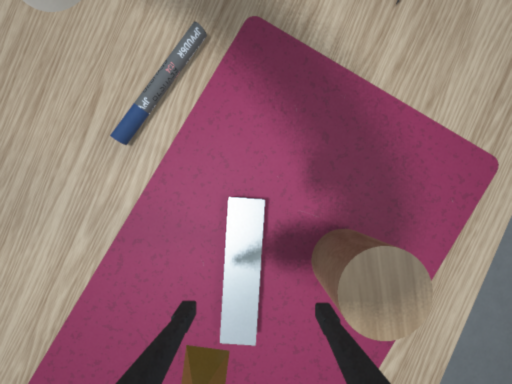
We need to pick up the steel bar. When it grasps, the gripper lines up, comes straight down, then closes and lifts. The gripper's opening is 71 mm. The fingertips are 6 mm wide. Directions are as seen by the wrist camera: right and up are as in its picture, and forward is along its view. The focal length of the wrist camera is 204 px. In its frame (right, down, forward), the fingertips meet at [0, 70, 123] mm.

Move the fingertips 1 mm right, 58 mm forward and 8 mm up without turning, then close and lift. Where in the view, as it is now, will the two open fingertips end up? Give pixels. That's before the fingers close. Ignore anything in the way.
[216, 261] and [296, 262]

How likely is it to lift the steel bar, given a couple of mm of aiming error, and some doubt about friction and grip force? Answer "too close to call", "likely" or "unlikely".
unlikely

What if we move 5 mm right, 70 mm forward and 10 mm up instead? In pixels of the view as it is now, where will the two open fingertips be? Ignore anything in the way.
[223, 255] and [298, 256]
